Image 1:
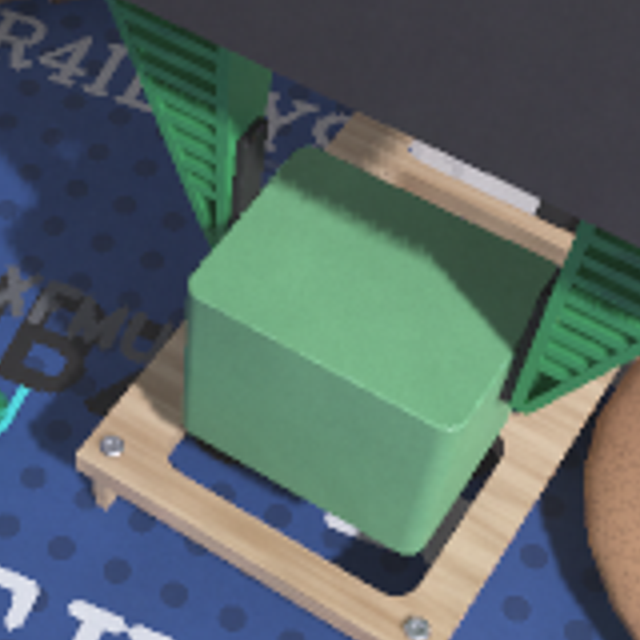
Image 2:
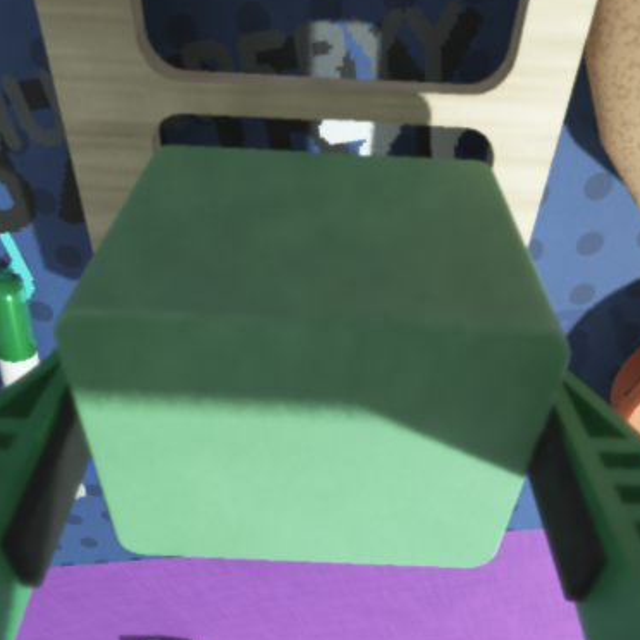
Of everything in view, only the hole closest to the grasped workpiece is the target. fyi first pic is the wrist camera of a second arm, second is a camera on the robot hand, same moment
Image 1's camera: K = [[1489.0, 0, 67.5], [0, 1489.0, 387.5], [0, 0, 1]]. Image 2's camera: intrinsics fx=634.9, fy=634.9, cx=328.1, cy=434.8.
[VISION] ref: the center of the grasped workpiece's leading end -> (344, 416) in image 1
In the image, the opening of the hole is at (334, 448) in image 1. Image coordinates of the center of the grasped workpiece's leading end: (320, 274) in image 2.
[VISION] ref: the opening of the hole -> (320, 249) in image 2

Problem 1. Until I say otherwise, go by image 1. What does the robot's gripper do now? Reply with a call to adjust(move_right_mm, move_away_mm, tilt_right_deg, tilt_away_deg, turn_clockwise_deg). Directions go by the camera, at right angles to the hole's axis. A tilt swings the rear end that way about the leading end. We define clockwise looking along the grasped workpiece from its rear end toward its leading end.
adjust(-0.5, -1.1, 1, 0, 0)
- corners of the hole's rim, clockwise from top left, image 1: (272, 308), (514, 439), (405, 607), (155, 458)
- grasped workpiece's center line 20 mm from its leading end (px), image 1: (356, 361)
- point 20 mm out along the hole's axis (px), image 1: (346, 397)
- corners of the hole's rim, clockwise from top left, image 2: (146, 111), (501, 128), (452, 353), (180, 342)
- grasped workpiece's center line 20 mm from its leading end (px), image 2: (316, 340)
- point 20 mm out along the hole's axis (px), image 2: (318, 307)
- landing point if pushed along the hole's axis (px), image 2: (321, 243)
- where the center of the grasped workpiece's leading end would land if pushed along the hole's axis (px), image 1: (338, 444)
